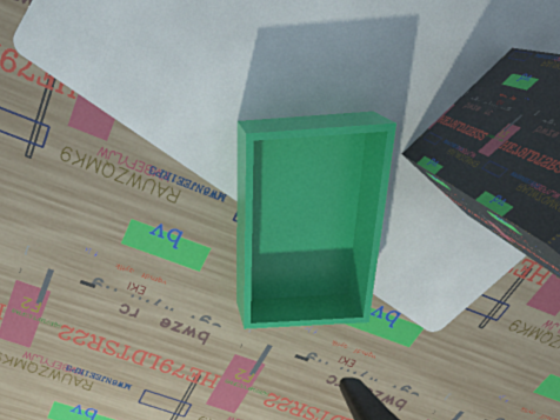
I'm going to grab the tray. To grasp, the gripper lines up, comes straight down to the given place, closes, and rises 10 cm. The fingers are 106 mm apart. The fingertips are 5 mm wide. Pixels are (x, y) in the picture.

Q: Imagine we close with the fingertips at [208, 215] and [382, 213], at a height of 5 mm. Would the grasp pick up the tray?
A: Yes
